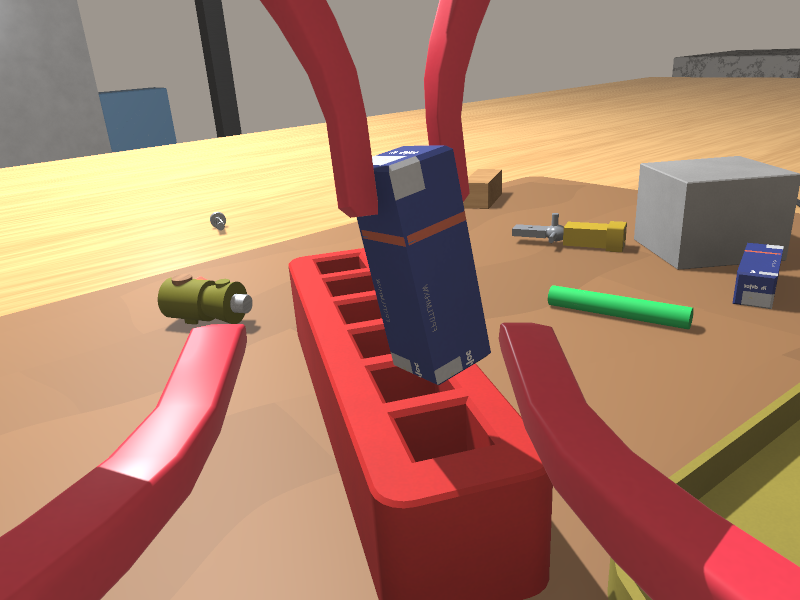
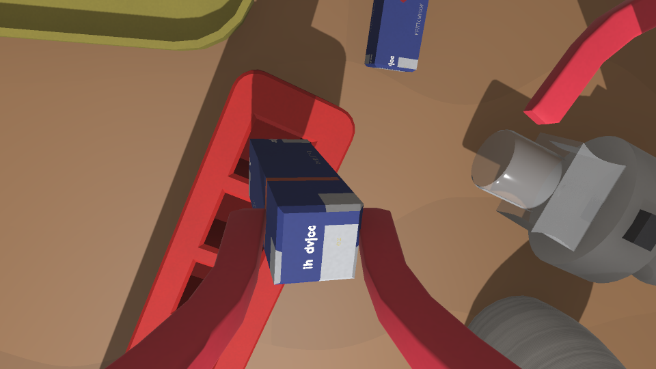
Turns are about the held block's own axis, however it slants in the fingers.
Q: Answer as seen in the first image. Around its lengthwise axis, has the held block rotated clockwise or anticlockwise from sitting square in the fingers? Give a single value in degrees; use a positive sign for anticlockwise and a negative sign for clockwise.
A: -4

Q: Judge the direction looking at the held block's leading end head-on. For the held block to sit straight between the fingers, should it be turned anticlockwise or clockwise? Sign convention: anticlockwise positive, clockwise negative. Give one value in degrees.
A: -4

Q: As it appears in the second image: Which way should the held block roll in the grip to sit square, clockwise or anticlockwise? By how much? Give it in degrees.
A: 4° anticlockwise
